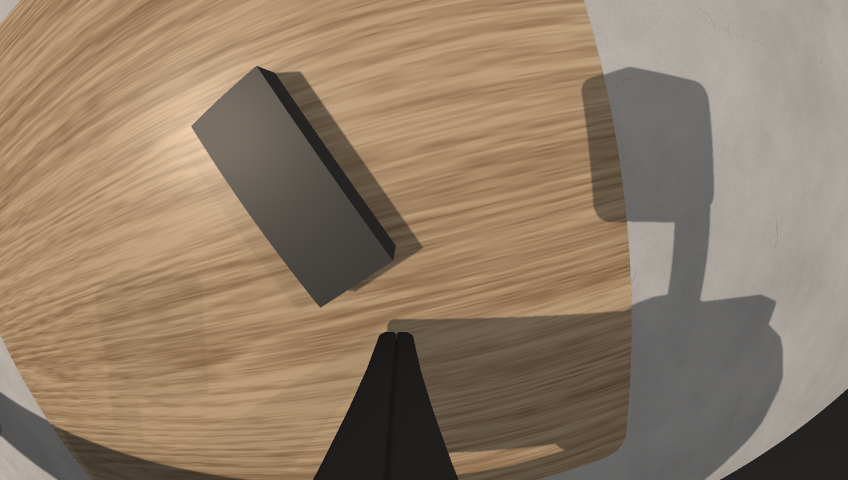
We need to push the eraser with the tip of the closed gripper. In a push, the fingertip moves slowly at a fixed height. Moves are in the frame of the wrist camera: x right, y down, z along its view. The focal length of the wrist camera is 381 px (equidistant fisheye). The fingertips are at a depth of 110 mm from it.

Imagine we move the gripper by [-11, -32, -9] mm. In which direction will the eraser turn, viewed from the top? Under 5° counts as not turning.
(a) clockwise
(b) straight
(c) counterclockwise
c

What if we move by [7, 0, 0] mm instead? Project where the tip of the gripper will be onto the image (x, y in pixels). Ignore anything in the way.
[420, 337]

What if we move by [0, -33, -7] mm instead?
[394, 224]
